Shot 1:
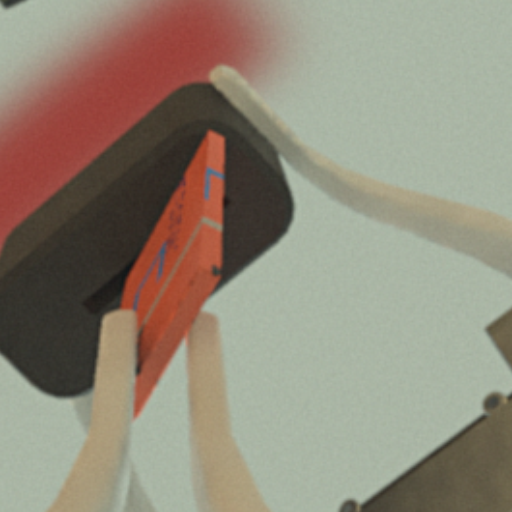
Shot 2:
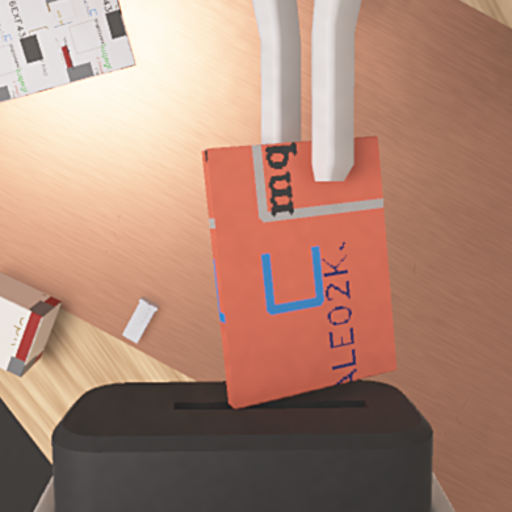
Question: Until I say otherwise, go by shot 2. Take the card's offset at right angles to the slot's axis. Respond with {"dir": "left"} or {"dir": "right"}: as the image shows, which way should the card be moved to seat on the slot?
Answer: {"dir": "left"}
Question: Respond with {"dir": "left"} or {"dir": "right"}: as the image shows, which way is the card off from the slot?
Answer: {"dir": "right"}
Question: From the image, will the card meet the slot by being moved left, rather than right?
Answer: Yes
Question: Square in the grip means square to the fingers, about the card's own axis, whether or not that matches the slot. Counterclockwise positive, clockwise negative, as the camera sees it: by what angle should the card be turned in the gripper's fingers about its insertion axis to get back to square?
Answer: 26°
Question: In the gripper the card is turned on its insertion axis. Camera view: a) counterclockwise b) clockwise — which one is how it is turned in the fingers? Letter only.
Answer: b
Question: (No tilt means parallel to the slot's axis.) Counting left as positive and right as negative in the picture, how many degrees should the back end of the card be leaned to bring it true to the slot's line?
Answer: -5°
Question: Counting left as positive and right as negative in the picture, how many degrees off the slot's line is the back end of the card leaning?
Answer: 5°
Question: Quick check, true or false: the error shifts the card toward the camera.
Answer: False
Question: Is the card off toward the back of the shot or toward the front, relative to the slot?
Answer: Toward the back
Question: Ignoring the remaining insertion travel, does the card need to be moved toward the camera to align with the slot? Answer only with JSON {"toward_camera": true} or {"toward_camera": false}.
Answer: {"toward_camera": true}
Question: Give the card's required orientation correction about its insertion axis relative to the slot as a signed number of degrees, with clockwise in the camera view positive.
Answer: 22°
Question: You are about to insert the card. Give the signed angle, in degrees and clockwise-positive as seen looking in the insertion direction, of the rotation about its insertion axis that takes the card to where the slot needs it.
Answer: +22°
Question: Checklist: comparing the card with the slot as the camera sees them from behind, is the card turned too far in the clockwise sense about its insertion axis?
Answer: No
